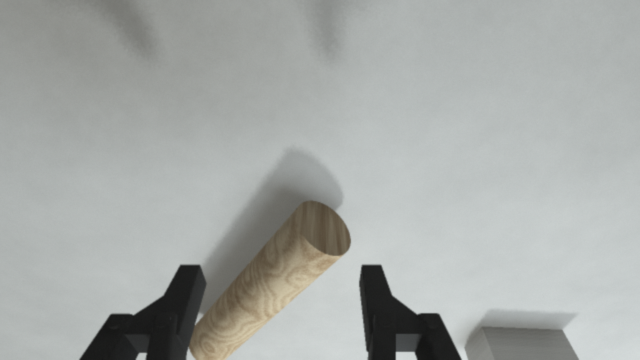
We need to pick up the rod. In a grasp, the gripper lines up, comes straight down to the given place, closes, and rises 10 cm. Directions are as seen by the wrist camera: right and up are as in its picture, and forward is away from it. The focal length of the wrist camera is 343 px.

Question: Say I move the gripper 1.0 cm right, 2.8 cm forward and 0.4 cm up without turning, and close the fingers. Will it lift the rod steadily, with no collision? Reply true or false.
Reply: false
